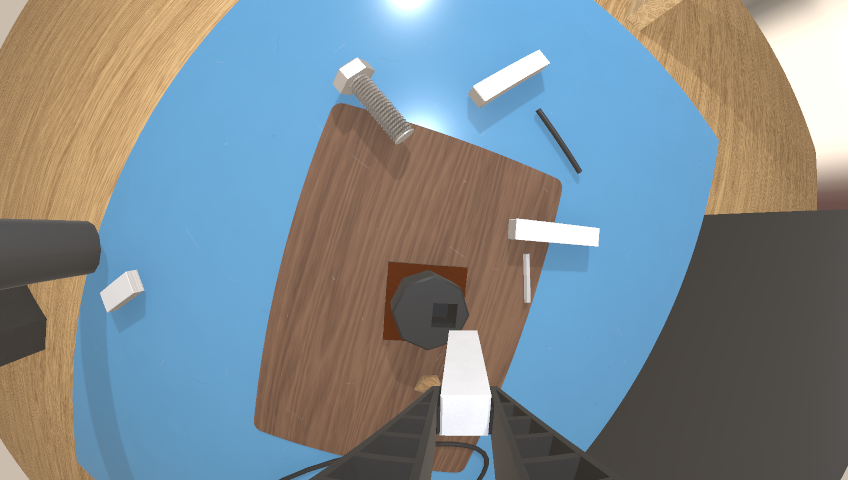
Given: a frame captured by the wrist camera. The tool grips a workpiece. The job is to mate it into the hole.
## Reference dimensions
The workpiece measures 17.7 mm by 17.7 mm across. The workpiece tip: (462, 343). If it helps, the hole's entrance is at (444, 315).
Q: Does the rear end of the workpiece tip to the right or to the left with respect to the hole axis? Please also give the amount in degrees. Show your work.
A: Leading end at (462, 343)
50 mm back along its center line: (463, 373)
If it were straight, that would be at (488, 377)
The difference has a component of 24.3 px to the left
At about 1.99 px/mm, that's 24.3 / 1.99 = 12.2 mm
Its rear end leans asin(12.2 / 50) = 14° that way, so its leading end points to the right
Answer: Left, 14°
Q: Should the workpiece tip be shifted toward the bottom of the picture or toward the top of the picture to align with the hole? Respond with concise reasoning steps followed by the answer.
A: Leading end at (462, 343), hole at (444, 315)
Gap along the axis ≈ 37.5 mm
Pushed straight in, it lands at (450, 326)
Its miss has a component of 11.0 px toward the bottom of the picture
Scale that way ≈ 1.28 px/mm
Offset = 11.0 / 1.28 = 8.6 mm
Answer: Up
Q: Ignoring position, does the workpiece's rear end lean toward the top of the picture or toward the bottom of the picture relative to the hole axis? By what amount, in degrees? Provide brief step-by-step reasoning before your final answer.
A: Leading end at (462, 343)
50 mm back along its center line: (463, 373)
If it were straight, that would be at (488, 377)
The difference has a component of 5.0 px toward the top of the picture
At about 1.8 px/mm, that's 5.0 / 1.8 = 2.8 mm
Its rear end leans asin(2.8 / 50) = 3° that way, so its leading end points toward the bottom of the picture
Answer: Up, 3°
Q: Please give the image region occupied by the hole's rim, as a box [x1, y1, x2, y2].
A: [431, 303, 457, 327]
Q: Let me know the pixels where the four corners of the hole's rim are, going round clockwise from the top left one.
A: (433, 303), (457, 304), (455, 327), (431, 327)
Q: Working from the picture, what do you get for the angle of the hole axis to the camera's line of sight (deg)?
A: 19°
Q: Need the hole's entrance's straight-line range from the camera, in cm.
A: 23.2 cm
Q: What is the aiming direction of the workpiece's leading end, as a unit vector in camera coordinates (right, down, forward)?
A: [0.11, 0.04, 0.99]
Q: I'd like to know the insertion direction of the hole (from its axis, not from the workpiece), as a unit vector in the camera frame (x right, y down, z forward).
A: [-0.14, -0.02, 0.99]
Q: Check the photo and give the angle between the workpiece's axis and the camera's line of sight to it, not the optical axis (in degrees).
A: 17°
